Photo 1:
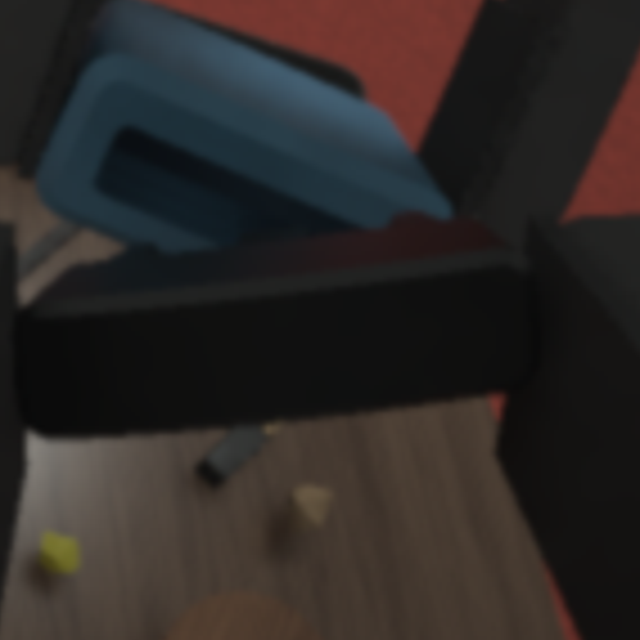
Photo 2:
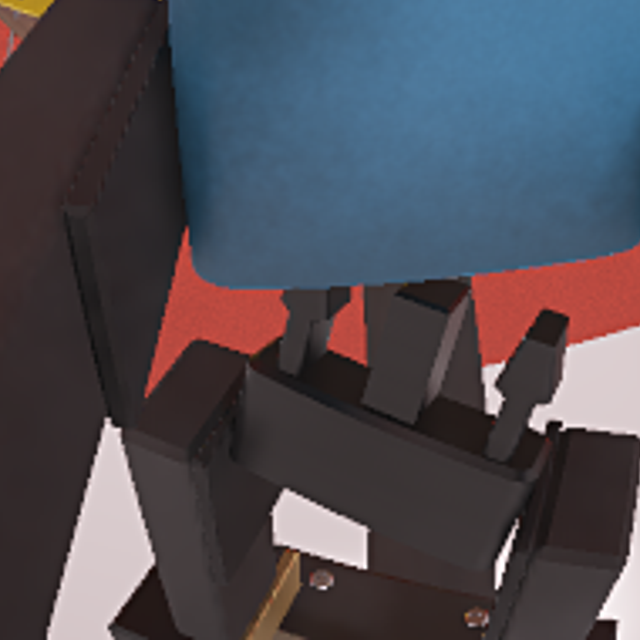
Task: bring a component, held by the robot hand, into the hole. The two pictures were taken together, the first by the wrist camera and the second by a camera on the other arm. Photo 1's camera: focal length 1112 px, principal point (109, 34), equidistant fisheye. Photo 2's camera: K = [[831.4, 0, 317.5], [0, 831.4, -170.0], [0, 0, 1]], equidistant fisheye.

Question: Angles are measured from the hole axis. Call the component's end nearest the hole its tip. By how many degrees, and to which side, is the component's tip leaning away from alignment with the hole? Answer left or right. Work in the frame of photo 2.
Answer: 10 degrees, right

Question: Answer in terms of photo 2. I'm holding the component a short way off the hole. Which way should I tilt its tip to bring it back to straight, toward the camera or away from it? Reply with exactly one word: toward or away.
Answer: toward

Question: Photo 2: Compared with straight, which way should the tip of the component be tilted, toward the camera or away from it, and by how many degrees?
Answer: Toward the camera, 13°

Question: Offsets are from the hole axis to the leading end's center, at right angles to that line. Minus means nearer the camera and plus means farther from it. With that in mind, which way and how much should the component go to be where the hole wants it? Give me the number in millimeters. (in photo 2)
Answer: -0.8 mm

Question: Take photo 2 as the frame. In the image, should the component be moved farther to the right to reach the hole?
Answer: No

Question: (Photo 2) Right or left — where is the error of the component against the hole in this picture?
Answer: Right
